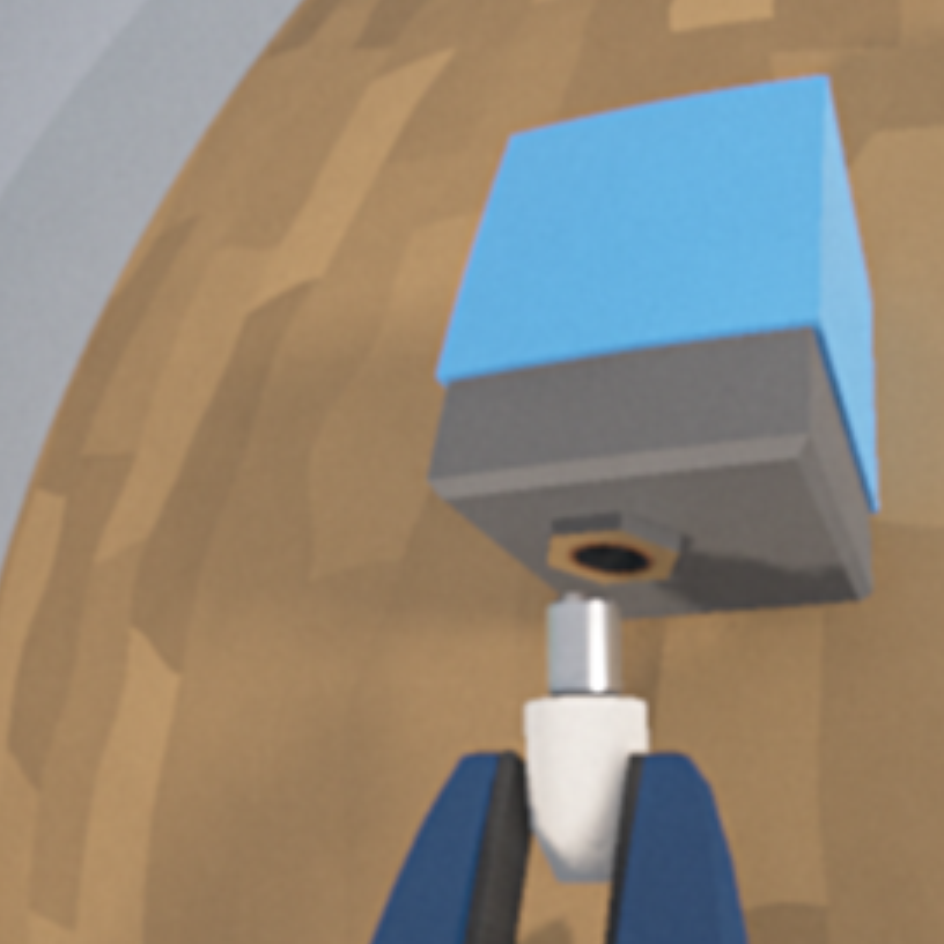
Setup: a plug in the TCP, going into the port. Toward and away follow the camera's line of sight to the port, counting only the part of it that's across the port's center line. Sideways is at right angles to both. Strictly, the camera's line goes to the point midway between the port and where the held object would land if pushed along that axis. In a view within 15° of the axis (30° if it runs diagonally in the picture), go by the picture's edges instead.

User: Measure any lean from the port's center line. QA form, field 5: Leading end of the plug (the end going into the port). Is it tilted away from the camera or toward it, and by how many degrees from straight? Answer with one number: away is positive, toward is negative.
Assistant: -6°

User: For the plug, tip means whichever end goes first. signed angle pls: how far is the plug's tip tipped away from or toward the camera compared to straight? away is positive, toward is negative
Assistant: -6°

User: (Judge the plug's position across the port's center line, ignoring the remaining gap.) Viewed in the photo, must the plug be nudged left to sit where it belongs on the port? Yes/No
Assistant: No

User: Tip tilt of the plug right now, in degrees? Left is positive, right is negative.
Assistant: +5°
